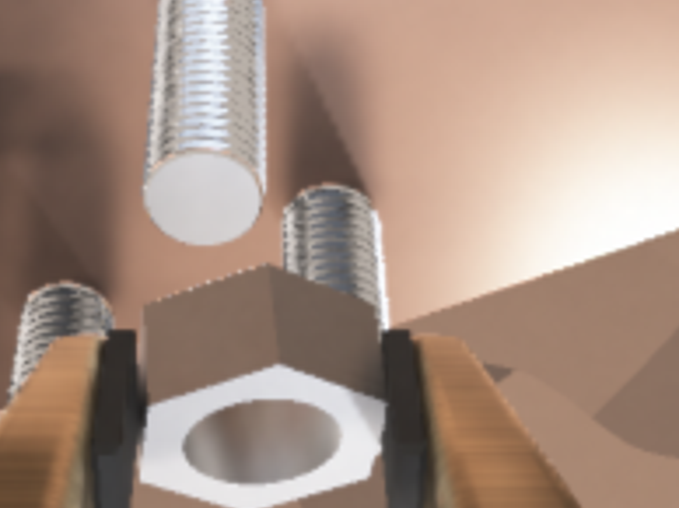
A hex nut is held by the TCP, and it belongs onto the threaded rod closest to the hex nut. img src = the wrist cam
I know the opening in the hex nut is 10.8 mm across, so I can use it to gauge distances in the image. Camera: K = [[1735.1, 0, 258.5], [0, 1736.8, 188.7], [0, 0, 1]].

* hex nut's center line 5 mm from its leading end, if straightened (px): (252,388)
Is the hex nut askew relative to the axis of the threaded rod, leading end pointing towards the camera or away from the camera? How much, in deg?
towards, 13°
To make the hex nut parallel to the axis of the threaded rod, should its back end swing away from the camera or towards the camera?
towards
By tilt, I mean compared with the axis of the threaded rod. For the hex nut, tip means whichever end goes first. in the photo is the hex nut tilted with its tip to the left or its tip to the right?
left
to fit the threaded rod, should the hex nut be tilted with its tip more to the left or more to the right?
right
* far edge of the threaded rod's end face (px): (203,247)
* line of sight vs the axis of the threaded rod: 37°
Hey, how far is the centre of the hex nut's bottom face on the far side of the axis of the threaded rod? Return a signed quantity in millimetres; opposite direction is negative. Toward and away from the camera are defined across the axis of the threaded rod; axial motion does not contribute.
-1.5
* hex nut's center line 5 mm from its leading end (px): (258,399)
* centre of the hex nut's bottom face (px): (252,340)
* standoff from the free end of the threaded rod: 18.3 mm
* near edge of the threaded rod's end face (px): (204,151)
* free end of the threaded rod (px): (203,200)
